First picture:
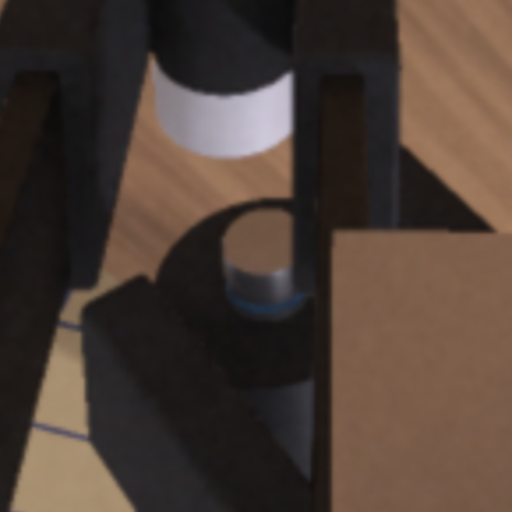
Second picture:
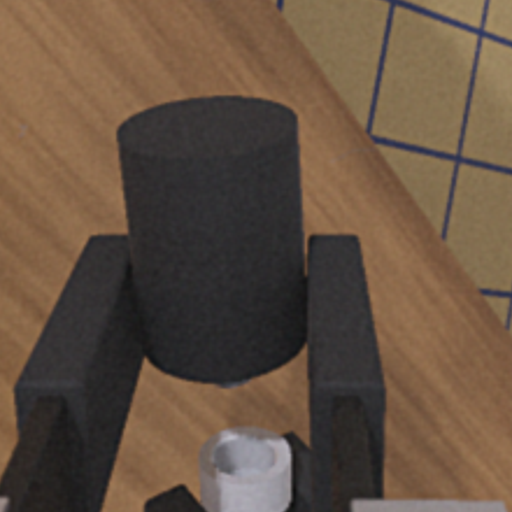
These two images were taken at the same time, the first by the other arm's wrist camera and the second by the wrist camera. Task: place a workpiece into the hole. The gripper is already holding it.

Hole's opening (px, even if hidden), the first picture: (230, 103)
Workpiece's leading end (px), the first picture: (265, 240)
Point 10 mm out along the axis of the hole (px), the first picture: (232, 178)
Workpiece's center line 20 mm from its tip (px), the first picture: (277, 376)
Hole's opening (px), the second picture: (244, 454)
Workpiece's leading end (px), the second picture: (228, 371)
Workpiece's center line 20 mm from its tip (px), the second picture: (218, 251)
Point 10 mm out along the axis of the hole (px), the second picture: (242, 399)
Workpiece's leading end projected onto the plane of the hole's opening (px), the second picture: (232, 467)
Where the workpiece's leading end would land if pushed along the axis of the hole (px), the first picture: (262, 114)

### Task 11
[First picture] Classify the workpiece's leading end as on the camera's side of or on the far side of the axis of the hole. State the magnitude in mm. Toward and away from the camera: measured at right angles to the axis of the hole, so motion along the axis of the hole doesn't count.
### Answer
1.8 mm to the camera's side

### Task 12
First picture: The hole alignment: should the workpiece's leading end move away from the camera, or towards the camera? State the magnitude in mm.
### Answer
1.8 mm away

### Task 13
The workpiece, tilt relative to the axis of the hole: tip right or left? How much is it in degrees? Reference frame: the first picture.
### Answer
3° left

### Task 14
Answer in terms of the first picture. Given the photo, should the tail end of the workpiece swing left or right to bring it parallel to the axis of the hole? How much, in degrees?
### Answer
3° left
